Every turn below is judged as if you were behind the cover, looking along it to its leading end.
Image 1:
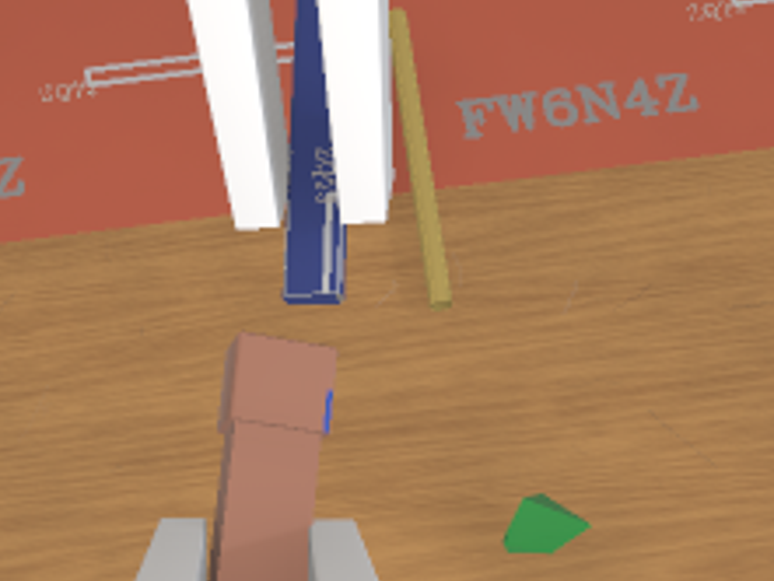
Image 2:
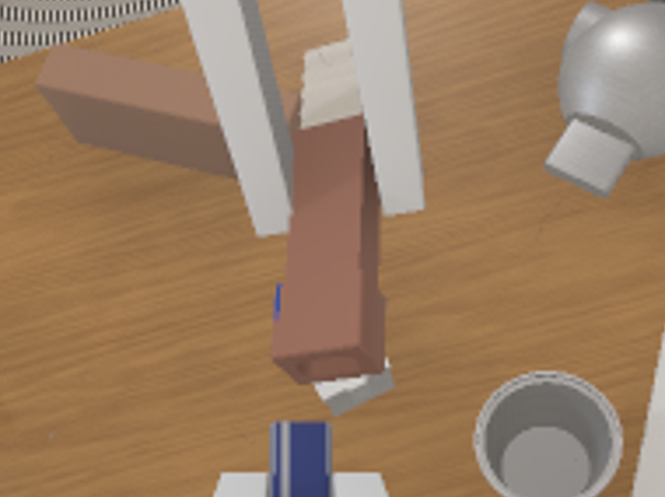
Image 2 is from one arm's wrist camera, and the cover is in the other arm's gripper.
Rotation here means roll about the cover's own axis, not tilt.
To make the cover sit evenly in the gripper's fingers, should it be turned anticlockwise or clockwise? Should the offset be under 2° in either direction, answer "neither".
Anticlockwise
